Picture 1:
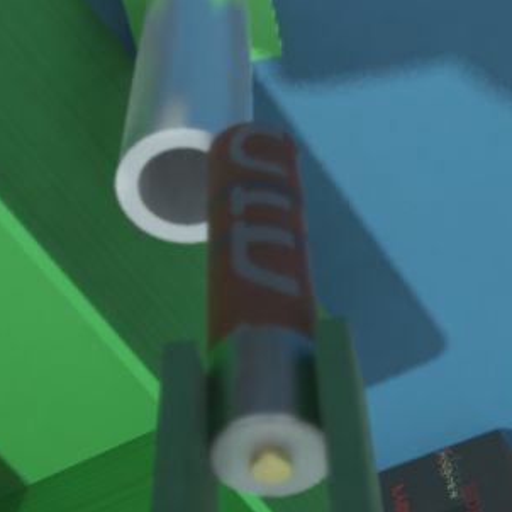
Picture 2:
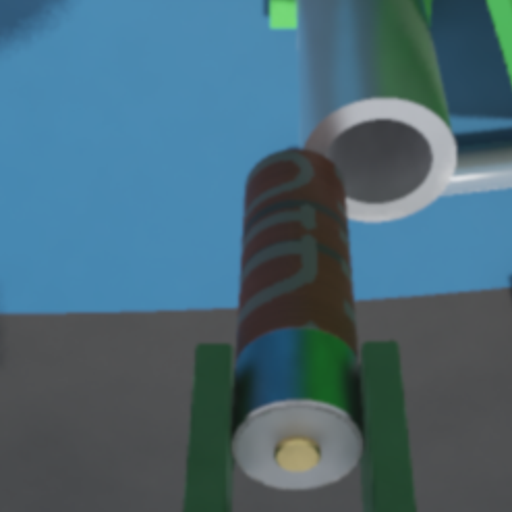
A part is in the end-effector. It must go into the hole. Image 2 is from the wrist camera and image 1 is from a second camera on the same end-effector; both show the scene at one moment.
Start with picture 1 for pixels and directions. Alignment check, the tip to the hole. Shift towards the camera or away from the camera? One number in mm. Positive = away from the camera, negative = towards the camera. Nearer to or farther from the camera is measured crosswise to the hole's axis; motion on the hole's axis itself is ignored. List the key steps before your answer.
Picture 1: tip at (252, 156), hole at (185, 187)
Picture 2: tip at (294, 189), hole at (378, 162)
Let g be the gap along the axis, d the offset away from picture 1's camera, and s the offset to the right in picture 1
s ≈ 10.4 mm
In picture 1 it looks -5.3 mm out along the axis: 0.61 g + 0.79 d - 0.04 s = -5.3
In picture 2 it looks 2.4 mm out along the axis: 0.62 g - 0.72 d - 0.29 s = 2.4
Solving: g = 0.8 mm, d = -6.8 mm
=> 6.8
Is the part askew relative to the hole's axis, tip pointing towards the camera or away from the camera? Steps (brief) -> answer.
Tip at (252, 156)
50 mm back along its center line: (271, 459)
If it were straight, that would be at (260, 432)
The difference has a component of 29.0 px away from the camera
At about 6.49 px/mm, that's 29.0 / 6.49 = 4.5 mm
Its back end leans asin(4.5 / 50) = 5° that way, so its tip points towards the camera
=> towards
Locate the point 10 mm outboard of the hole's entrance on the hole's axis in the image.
(182, 229)
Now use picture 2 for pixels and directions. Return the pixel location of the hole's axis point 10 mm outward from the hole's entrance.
(384, 208)
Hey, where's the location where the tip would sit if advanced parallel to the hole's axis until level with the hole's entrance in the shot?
(294, 186)
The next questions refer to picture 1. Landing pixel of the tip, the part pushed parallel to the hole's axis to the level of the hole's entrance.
(252, 153)
